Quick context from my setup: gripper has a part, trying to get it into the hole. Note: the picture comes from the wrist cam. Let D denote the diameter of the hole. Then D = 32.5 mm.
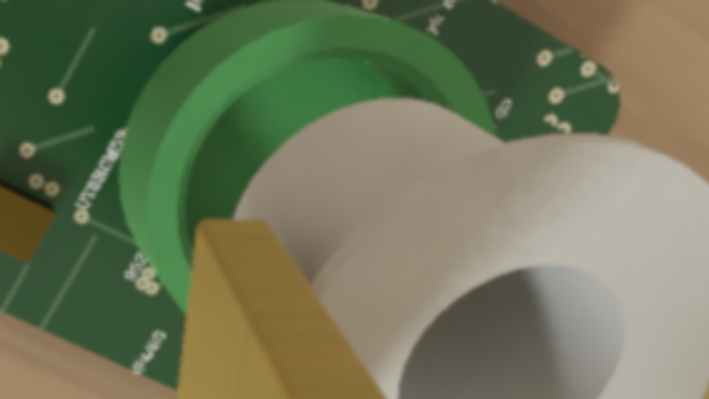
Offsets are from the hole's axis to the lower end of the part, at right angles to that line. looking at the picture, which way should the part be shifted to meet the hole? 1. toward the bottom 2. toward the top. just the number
2
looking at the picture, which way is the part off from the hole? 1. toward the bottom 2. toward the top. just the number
1
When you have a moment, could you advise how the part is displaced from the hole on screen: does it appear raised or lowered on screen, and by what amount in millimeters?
Lowered, 0.7 mm
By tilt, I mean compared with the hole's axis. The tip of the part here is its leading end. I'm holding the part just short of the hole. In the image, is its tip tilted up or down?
Up
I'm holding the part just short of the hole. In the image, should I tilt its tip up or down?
Down
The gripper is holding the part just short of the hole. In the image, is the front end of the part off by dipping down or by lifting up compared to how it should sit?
up
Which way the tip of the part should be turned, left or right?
It should be turned to the right.
